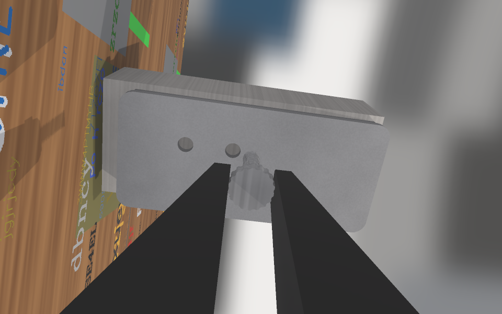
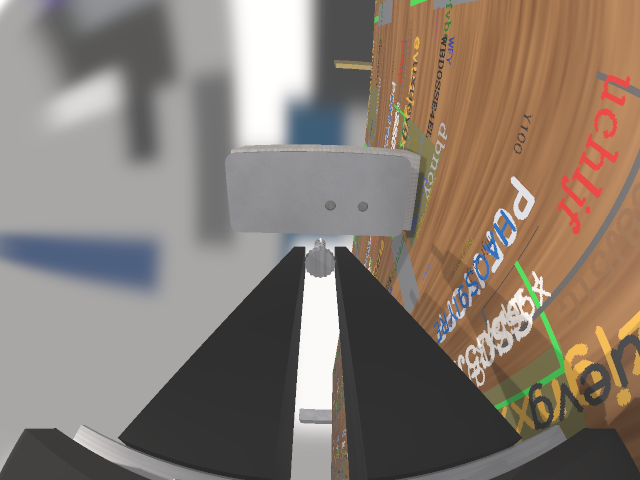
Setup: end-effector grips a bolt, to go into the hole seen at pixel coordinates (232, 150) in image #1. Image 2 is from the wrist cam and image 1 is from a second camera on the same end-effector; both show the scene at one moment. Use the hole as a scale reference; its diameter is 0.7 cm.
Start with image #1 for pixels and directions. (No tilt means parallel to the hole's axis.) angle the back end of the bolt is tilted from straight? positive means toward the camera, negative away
-2°
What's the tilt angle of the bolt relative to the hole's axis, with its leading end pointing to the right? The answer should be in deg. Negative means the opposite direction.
2
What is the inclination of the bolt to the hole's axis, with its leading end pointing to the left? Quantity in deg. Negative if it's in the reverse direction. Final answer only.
-2
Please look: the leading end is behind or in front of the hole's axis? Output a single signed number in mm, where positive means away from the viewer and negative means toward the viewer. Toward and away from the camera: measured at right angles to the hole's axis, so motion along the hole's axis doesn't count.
-9.6
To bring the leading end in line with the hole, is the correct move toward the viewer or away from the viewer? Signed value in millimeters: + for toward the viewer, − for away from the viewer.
-9.6
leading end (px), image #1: [251, 158]
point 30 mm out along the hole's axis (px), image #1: [231, 178]
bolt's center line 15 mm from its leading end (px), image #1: [251, 176]
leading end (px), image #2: [320, 243]
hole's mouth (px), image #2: [330, 205]
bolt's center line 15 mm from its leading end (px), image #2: [320, 255]
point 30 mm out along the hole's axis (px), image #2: [331, 222]
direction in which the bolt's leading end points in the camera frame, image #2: [0.00, -0.39, 0.92]
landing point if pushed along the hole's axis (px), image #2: [321, 220]
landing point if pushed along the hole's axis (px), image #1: [249, 129]
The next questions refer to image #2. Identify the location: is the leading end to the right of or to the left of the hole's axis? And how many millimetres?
left, 6.1 mm
